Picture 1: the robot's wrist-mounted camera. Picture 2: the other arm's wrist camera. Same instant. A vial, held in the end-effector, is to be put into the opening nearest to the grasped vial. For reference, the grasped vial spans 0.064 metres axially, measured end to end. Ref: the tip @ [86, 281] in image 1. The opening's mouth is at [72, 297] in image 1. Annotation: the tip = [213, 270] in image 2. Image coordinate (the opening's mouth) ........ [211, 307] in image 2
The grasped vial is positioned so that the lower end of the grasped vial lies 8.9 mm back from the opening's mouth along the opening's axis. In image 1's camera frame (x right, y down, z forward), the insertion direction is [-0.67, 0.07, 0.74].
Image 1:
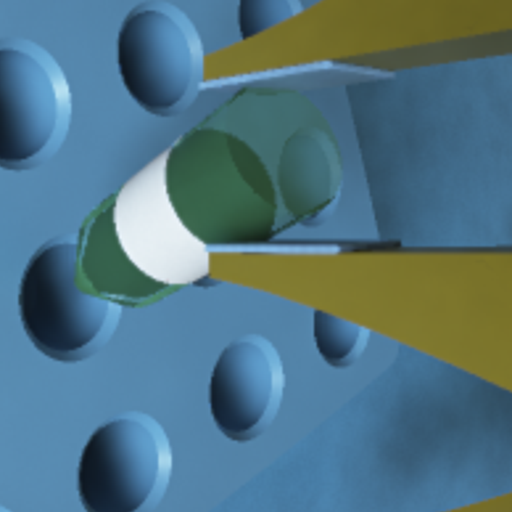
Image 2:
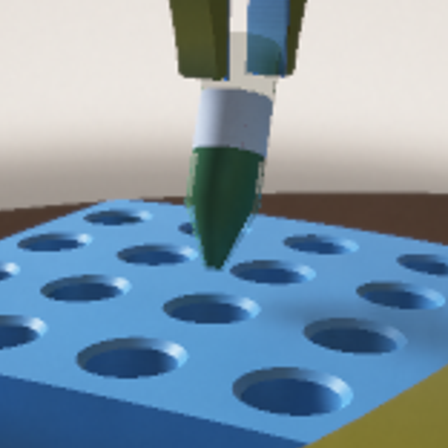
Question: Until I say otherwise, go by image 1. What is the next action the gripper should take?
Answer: Tilt the vial's rear end 18 degrees down in the image and 13 degrees farther from the camera, pivoting on its tip. Move the vial 3.4 mm down in the image and 3.8 mm farther from the camera. Then push it straight in.
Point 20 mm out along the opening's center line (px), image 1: [137, 303]
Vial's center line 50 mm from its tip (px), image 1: [230, 184]
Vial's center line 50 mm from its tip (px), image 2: [238, 90]
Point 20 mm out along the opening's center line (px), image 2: [212, 234]
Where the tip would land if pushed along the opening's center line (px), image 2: [212, 301]
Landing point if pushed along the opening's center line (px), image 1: [58, 279]
